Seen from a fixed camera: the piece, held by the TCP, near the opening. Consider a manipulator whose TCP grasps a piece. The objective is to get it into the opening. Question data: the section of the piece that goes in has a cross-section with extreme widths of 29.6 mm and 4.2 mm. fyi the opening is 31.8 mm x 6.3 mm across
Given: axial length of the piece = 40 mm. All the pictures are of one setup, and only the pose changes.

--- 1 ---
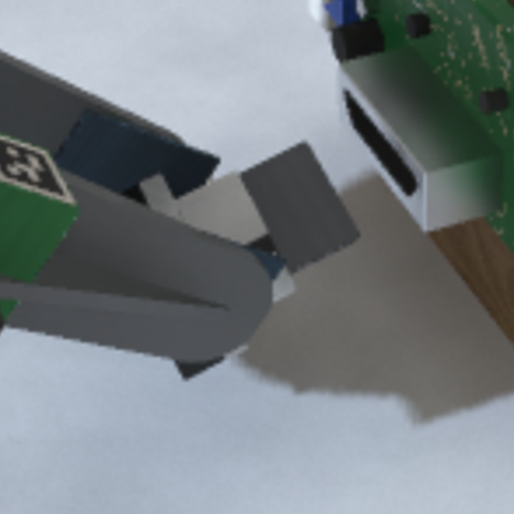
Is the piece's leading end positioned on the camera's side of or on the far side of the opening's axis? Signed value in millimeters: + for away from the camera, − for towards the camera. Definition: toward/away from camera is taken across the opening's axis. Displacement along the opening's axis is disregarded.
5.0

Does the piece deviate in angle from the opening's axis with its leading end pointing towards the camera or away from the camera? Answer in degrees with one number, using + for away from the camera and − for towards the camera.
-15

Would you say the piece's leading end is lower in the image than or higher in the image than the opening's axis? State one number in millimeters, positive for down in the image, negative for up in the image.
6.3

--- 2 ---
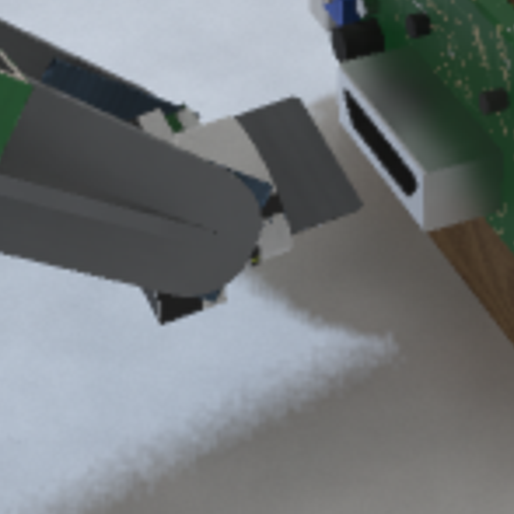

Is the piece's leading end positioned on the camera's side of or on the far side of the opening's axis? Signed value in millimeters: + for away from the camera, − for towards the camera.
0.6

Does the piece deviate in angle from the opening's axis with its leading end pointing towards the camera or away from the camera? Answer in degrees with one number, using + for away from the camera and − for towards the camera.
-3

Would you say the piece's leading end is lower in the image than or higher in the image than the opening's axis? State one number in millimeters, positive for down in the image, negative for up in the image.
-0.4

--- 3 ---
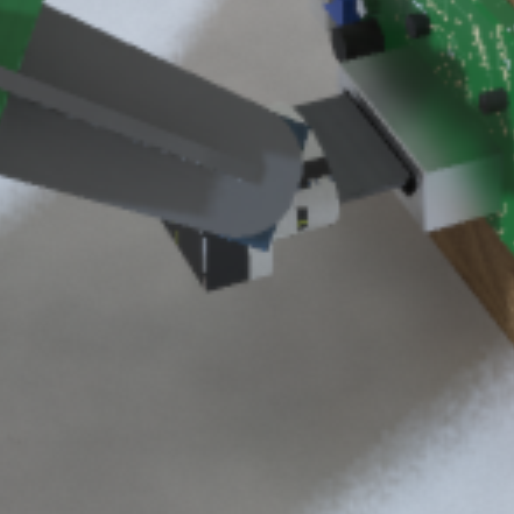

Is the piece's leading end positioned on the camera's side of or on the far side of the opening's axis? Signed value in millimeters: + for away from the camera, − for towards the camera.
-0.3

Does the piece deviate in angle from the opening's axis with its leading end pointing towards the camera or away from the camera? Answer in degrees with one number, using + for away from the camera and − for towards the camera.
0

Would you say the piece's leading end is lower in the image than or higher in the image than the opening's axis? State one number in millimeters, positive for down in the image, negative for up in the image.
-0.5
